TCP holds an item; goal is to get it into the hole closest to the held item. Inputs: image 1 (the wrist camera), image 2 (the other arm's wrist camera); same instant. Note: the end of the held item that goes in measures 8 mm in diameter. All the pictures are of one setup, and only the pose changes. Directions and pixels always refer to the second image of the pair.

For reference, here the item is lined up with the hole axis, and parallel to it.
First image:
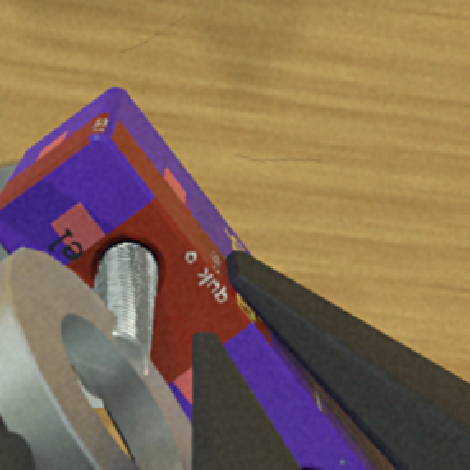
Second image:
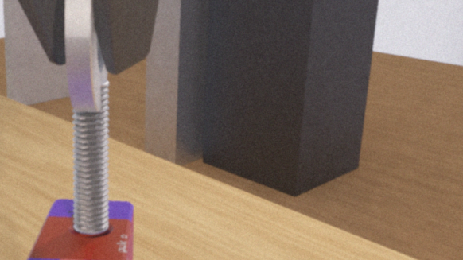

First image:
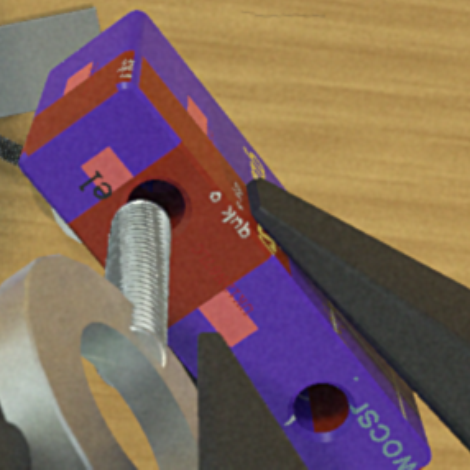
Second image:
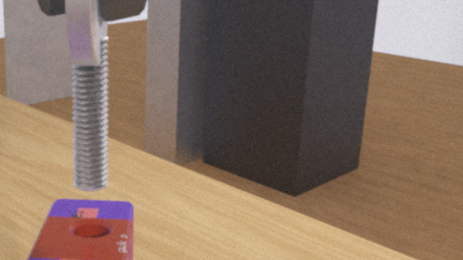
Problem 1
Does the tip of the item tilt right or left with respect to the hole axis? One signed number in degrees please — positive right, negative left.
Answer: 0
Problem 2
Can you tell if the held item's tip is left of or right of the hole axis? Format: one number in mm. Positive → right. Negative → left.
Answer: -0.1
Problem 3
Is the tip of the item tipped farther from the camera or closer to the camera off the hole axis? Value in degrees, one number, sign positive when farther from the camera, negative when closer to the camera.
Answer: 0
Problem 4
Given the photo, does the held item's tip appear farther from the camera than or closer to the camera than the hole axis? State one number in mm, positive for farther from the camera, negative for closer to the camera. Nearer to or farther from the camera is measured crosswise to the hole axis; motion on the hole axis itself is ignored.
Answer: 2.3
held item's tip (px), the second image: (90, 185)
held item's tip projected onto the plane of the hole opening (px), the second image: (90, 223)
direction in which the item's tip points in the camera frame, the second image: [-0.01, 0.97, 0.24]

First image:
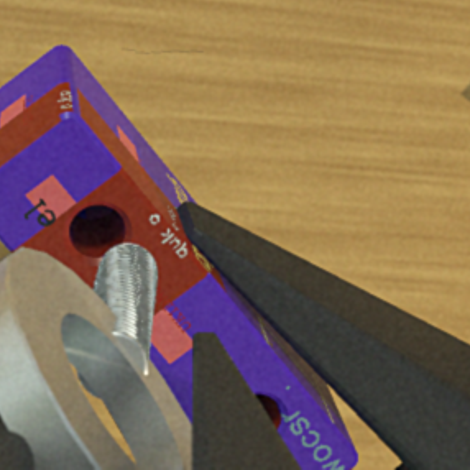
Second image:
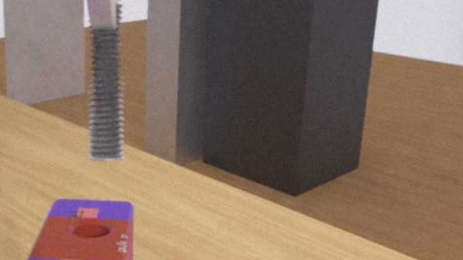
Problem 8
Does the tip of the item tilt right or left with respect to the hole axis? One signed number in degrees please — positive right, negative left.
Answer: 0
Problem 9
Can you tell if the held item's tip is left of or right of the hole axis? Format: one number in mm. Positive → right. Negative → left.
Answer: 3.4
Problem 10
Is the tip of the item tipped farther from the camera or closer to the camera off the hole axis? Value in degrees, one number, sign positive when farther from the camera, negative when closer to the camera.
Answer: -10
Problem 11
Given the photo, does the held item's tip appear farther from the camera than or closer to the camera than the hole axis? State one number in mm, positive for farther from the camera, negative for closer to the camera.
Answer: -1.0
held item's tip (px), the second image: (106, 158)
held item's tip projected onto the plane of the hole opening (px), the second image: (106, 229)
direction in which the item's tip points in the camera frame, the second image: [0.01, 1.00, 0.07]

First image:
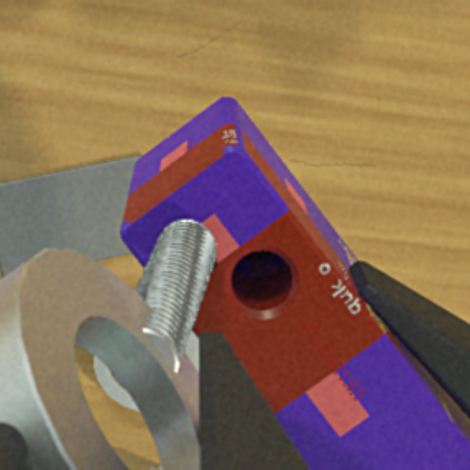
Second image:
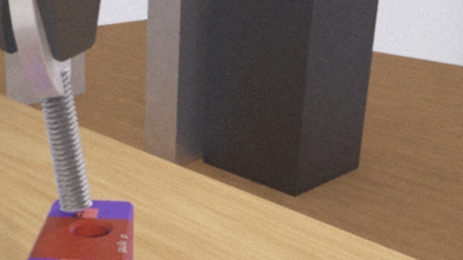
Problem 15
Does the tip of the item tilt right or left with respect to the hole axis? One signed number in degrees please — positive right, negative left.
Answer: 9
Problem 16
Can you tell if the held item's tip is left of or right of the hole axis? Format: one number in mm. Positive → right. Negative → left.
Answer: -3.4
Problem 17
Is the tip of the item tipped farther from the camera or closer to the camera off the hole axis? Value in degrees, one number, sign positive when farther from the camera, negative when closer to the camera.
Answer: -2
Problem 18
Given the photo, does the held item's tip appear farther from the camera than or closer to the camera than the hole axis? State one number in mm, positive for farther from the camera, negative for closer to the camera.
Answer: 10.5
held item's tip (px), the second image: (76, 206)
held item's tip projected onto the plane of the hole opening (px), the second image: (76, 209)
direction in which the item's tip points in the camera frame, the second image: [0.15, 0.96, 0.22]

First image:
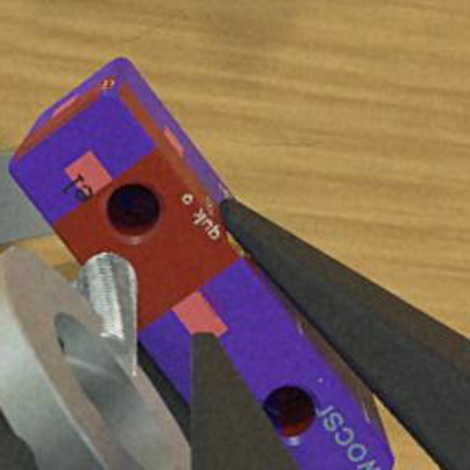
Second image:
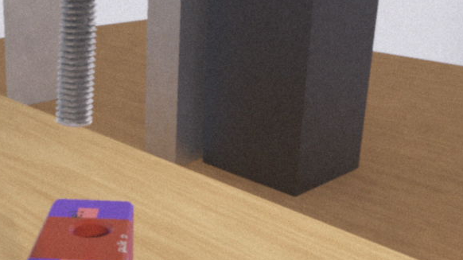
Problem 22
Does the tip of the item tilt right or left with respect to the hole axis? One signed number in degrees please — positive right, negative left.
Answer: -3
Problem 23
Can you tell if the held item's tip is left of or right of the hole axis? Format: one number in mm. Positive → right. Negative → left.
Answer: -3.6
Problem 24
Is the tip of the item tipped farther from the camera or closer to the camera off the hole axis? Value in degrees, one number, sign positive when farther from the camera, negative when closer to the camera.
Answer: 1
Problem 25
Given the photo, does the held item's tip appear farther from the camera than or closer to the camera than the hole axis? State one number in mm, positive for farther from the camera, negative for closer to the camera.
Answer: -0.7
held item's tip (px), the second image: (73, 122)
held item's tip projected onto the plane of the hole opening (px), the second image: (74, 229)
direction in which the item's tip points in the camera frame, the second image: [-0.06, 0.97, 0.25]
